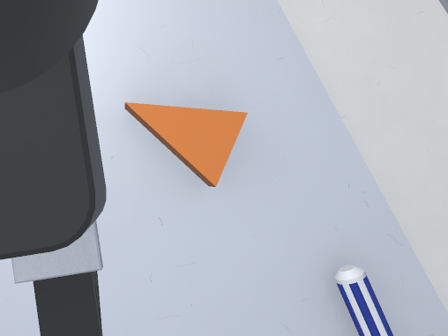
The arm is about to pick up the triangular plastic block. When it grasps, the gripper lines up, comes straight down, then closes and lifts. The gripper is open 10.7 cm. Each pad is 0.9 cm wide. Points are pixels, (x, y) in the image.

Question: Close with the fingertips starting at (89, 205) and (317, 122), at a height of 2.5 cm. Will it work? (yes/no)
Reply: no
